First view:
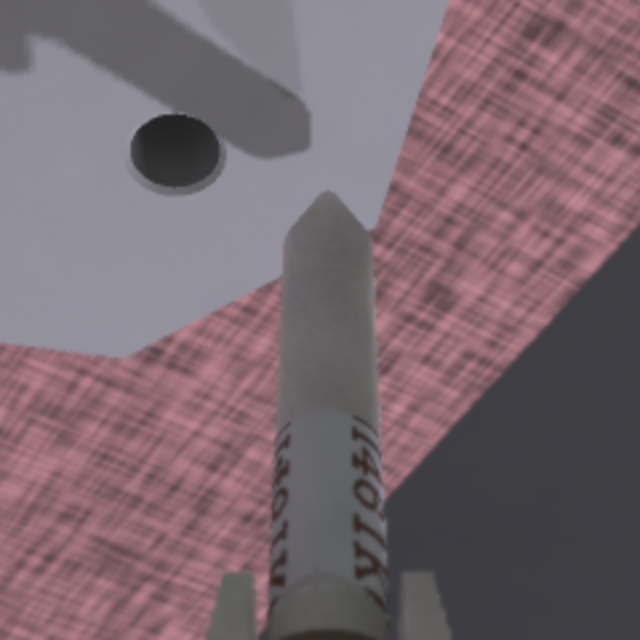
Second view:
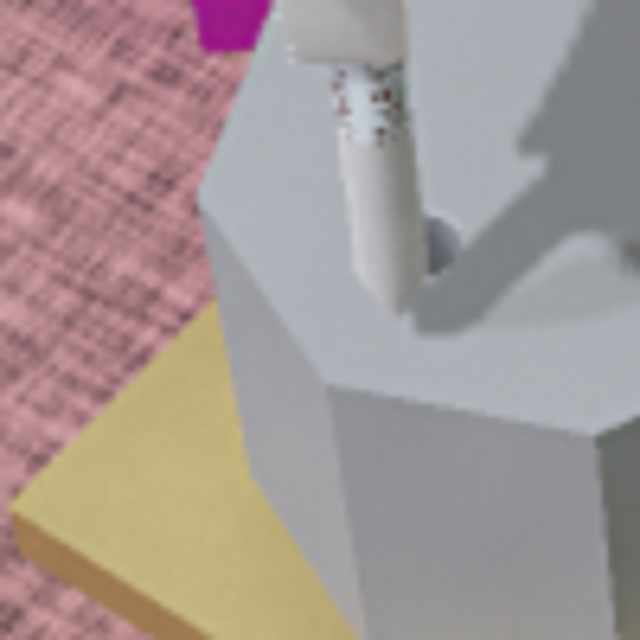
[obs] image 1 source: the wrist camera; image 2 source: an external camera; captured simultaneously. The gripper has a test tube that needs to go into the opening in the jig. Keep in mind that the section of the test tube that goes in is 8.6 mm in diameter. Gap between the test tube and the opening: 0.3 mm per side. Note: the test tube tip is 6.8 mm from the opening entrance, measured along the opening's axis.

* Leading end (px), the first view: [327, 199]
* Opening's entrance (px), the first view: [175, 154]
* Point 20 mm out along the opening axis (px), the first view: [170, 280]
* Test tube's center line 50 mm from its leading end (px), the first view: [327, 624]
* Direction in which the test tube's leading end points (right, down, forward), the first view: [0.00, -0.55, 0.83]
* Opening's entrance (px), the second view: [422, 242]
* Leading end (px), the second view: [398, 309]
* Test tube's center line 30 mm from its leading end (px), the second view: [376, 136]
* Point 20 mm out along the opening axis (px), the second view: [408, 138]
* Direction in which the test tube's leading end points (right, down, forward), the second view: [0.02, 0.61, 0.79]
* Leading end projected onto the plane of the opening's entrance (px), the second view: [403, 344]
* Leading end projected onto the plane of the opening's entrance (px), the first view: [323, 160]
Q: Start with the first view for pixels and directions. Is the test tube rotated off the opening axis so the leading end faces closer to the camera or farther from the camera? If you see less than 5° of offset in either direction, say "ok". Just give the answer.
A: ok
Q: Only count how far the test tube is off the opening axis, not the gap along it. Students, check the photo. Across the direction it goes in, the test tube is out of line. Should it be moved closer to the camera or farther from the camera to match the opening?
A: Closer
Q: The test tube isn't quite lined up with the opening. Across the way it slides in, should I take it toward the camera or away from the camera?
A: toward
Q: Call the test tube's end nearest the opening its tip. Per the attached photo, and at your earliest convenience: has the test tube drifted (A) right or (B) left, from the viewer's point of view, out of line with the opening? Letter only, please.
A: A
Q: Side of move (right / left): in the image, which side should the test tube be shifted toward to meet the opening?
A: Left
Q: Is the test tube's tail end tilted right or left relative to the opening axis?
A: Left
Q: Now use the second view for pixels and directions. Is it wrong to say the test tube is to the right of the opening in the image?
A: Yes
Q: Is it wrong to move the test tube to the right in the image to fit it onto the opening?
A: No
